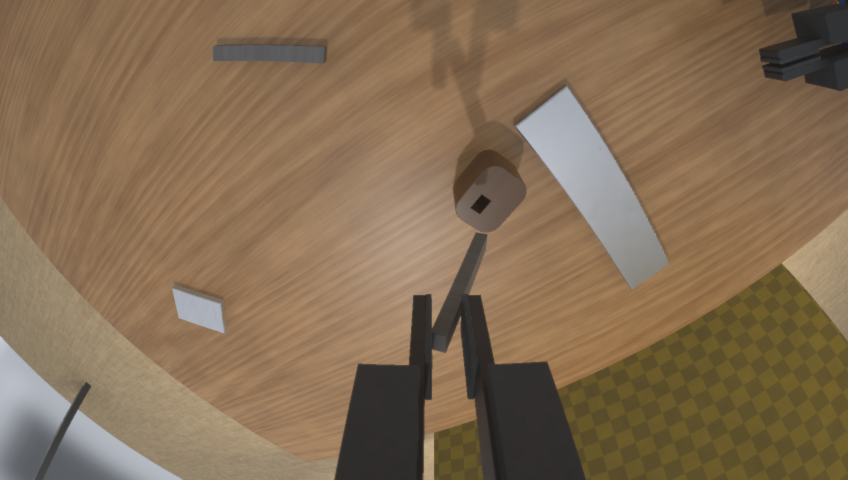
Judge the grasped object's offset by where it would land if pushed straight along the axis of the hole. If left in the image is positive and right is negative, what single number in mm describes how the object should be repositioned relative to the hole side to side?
-3.5 mm
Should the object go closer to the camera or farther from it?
Closer
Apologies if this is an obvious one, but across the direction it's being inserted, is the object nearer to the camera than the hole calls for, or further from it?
further
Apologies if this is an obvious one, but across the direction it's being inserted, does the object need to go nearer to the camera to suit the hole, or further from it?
nearer
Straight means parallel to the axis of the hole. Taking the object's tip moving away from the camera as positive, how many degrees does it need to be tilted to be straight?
-5.8°
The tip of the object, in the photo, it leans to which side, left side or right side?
right
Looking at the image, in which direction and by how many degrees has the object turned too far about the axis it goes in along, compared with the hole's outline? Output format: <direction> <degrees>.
counterclockwise 34.7
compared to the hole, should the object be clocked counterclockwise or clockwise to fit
clockwise
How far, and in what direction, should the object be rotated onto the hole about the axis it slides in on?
34.7 degrees clockwise
